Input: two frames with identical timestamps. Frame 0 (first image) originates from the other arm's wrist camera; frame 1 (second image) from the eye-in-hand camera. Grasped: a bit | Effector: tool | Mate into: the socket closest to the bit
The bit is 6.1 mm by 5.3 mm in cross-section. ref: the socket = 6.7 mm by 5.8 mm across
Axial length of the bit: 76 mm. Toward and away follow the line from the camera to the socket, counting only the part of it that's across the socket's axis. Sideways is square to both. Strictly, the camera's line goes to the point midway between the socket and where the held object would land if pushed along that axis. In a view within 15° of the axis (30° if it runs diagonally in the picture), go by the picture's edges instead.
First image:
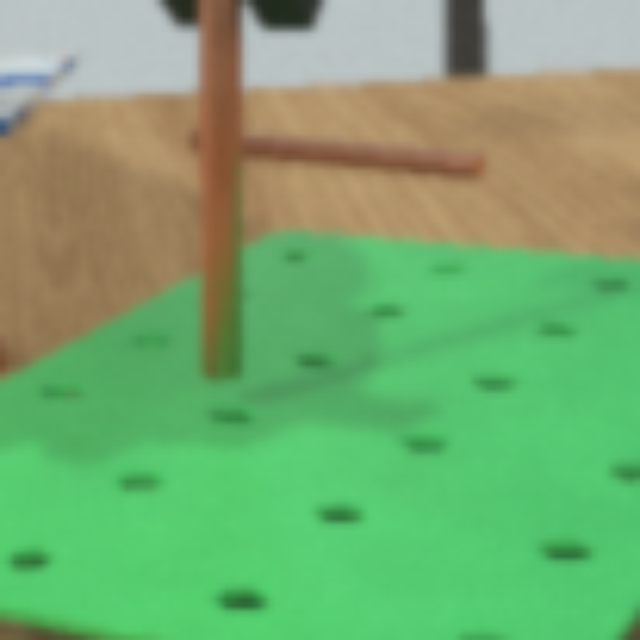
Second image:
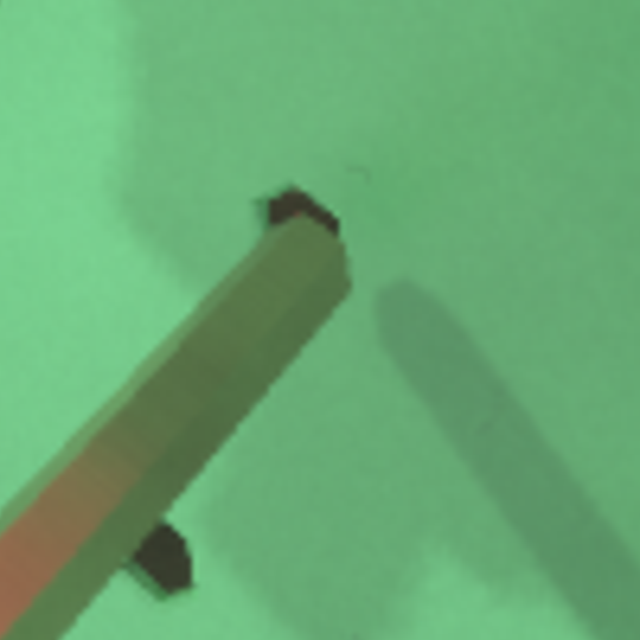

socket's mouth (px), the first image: (234, 415)
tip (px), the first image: (222, 376)
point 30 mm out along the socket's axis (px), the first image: (228, 213)
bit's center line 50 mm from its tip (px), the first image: (221, 35)
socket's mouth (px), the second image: (297, 239)
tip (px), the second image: (311, 257)
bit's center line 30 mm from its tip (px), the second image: (92, 503)
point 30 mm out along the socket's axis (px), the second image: (68, 449)
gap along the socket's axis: 4.9 mm
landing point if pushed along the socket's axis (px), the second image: (343, 228)
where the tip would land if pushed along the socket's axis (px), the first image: (223, 408)
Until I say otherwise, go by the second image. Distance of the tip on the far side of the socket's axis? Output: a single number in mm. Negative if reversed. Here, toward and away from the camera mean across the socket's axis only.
-3.4
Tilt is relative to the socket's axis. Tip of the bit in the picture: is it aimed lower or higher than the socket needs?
higher
